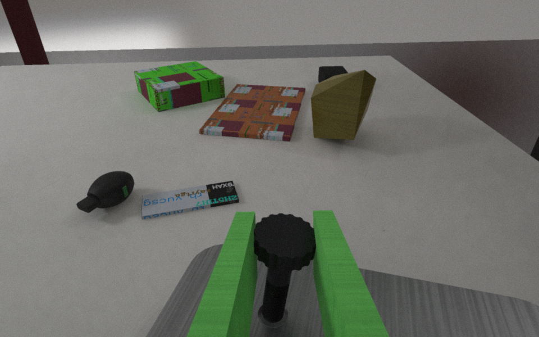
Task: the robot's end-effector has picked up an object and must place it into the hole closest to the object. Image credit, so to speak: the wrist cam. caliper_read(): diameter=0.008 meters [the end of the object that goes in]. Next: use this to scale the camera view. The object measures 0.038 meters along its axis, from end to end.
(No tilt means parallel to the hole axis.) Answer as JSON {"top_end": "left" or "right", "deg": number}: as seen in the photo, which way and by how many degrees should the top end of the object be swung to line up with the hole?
{"top_end": "left", "deg": 6}

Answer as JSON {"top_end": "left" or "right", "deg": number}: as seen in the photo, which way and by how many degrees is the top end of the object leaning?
{"top_end": "right", "deg": 6}

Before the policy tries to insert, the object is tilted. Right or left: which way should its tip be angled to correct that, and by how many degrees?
Right, 6 degrees
